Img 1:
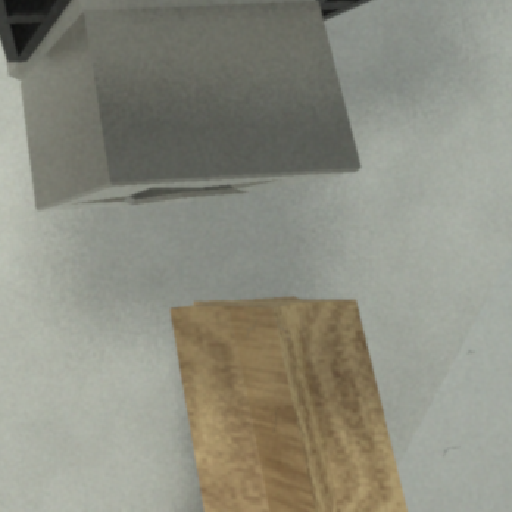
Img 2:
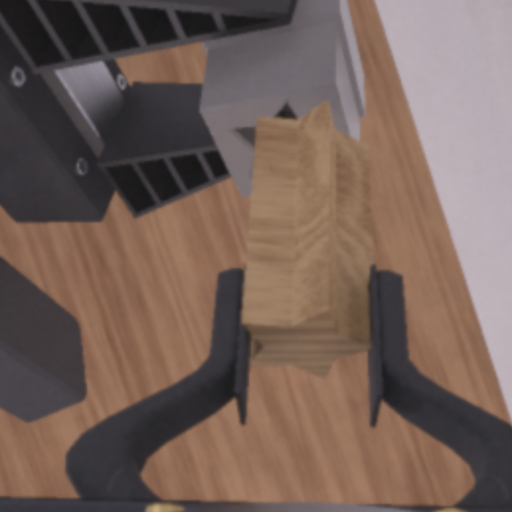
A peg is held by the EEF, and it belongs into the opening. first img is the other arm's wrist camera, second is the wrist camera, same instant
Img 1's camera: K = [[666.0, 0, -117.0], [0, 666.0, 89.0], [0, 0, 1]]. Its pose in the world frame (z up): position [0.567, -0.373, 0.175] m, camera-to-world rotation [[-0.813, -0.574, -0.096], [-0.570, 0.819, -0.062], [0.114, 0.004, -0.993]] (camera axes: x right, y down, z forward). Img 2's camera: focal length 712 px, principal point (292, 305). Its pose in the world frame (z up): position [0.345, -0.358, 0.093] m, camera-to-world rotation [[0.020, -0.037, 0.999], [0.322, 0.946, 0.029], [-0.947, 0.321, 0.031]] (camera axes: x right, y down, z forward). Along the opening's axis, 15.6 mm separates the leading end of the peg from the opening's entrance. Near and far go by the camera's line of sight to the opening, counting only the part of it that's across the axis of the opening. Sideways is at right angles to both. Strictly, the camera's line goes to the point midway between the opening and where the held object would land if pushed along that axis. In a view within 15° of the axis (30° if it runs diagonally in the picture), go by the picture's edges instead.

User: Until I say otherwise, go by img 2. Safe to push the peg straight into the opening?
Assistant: No. Roll the peg 14.3° counterclockwise, as seen from its rear end. Move the peg 5.2 mm left and 16.0 mm farther from the camera. Then guide it straight in.
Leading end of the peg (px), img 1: (254, 302)
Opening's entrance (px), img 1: (174, 194)
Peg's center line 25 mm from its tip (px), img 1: (292, 491)
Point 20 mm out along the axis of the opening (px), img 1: (201, 347)
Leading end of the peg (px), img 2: (307, 144)
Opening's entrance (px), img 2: (284, 146)
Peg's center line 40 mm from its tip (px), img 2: (304, 304)
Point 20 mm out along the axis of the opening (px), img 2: (281, 210)
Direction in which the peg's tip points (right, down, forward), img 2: [0.02, -0.84, 0.55]
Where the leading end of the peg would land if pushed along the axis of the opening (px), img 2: (308, 93)
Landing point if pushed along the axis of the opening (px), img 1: (232, 196)
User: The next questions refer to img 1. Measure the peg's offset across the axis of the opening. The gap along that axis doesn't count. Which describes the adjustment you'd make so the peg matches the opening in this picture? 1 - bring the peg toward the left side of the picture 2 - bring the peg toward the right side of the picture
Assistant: 1
